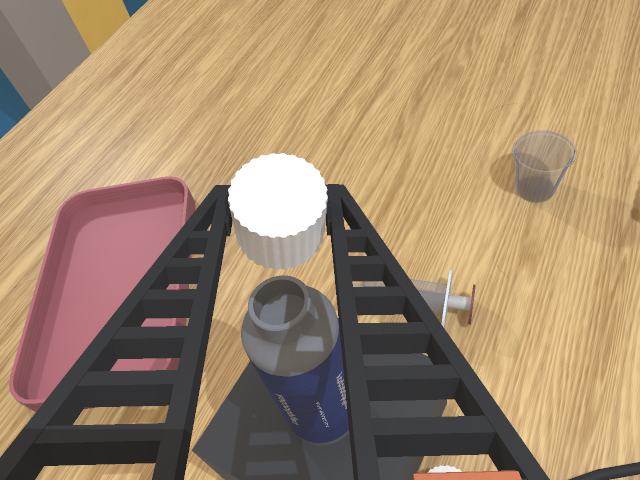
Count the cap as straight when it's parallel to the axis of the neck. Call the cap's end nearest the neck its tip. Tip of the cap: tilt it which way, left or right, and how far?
6° to the right

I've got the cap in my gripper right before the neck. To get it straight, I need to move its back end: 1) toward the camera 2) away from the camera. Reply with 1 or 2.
2

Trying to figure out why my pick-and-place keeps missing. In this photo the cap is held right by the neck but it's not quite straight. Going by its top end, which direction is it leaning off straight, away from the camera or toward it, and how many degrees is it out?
Toward the camera, 13°

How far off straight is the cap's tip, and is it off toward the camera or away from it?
13°, away from the camera

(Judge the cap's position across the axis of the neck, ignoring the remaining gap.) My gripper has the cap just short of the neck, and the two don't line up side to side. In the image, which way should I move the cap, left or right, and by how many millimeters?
Left, 8.7 mm

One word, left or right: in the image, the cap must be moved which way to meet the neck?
left

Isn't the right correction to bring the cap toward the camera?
Yes

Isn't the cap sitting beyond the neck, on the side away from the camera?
Yes

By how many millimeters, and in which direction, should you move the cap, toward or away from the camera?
4.7 mm toward the camera
